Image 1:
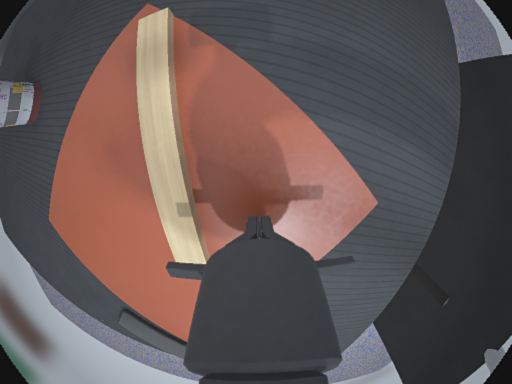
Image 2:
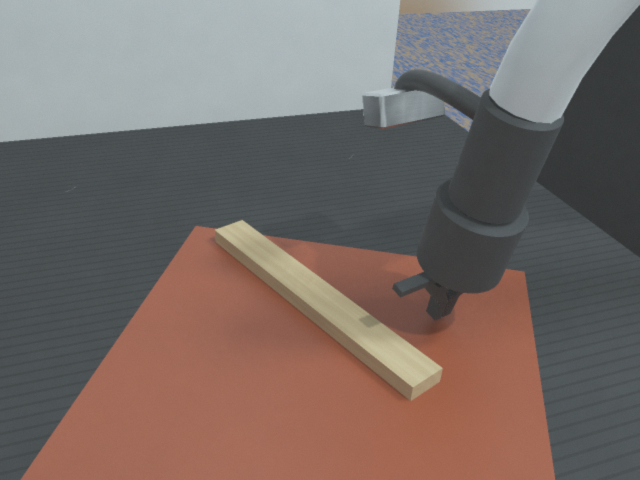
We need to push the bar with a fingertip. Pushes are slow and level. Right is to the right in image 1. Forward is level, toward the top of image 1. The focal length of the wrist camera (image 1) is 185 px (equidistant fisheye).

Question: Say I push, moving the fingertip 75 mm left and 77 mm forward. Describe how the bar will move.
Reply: It slides along with almost no turn.

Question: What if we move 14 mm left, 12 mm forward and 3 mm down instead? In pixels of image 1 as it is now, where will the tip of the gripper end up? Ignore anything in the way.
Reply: [240, 205]
